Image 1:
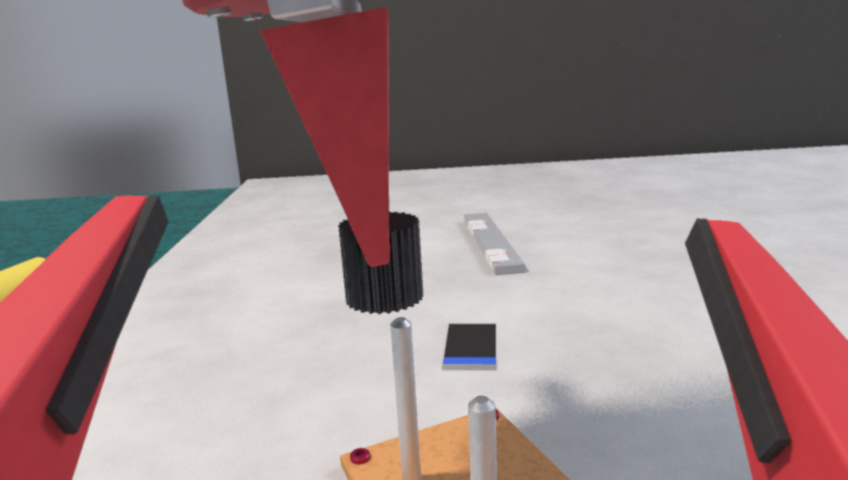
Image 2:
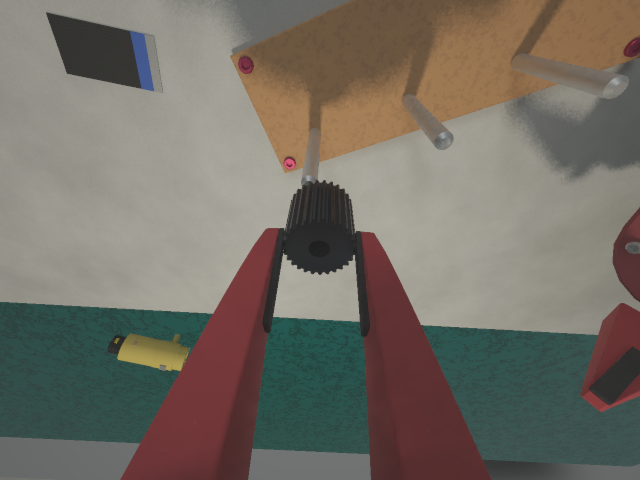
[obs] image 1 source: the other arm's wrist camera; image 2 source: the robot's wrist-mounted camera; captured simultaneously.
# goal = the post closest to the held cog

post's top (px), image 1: (400, 319)
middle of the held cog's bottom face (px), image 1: (384, 298)
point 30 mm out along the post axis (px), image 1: (393, 218)
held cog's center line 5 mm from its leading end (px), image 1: (383, 280)
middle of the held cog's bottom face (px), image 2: (321, 207)
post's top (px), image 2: (309, 184)
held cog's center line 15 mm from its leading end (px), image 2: (320, 234)
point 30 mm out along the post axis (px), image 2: (303, 236)
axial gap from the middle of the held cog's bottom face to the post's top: 9 mm
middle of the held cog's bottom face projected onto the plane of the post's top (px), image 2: (321, 194)
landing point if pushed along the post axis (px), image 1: (387, 327)
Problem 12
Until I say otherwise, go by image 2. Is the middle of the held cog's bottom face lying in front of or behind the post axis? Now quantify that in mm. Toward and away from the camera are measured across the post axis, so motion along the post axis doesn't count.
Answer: 4 mm behind
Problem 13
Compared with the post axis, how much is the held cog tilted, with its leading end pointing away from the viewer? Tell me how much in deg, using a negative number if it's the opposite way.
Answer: 0.0
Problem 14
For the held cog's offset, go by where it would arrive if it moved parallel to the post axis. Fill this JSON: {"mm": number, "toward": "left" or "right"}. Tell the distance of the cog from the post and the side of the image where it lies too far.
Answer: {"mm": 5, "toward": "right"}
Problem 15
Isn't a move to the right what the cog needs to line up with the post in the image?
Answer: No
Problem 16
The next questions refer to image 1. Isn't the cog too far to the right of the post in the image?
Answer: No
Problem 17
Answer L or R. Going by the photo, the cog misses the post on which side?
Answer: L
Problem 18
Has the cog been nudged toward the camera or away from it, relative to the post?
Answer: Toward it
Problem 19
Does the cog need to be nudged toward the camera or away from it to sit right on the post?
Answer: Away from it
